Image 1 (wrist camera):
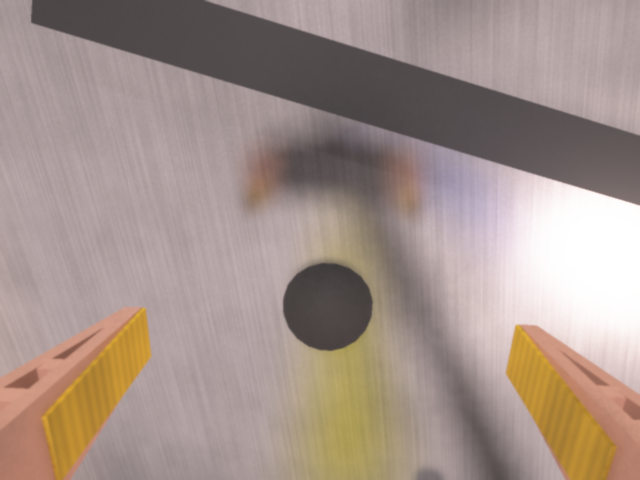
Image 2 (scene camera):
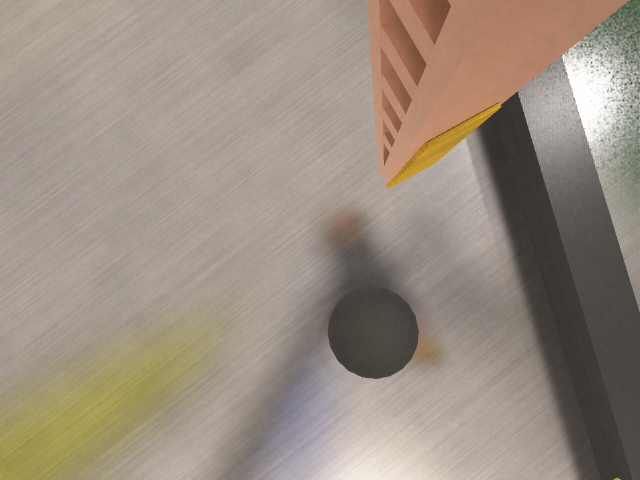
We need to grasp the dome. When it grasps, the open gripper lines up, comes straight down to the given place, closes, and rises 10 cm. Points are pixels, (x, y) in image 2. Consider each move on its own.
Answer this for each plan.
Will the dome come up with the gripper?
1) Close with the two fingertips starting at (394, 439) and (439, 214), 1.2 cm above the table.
No
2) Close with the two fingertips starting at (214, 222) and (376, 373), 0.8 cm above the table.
No
